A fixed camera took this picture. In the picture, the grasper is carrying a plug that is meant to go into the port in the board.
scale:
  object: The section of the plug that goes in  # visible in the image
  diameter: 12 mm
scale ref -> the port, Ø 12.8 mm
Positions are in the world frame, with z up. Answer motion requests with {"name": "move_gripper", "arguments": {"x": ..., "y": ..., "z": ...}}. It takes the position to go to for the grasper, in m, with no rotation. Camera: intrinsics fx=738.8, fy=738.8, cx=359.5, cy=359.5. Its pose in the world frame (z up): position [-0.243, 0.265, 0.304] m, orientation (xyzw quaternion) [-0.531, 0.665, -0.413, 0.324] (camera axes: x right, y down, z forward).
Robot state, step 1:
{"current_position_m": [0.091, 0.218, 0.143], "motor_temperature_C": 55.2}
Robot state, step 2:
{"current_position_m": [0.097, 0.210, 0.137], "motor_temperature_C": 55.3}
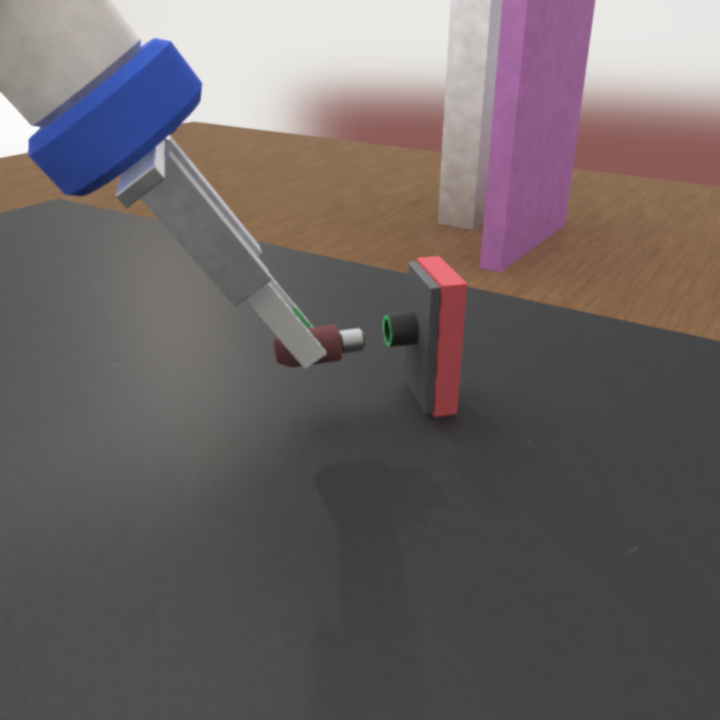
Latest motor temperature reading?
55.3 C

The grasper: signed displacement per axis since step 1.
[0.006, -0.008, -0.006]
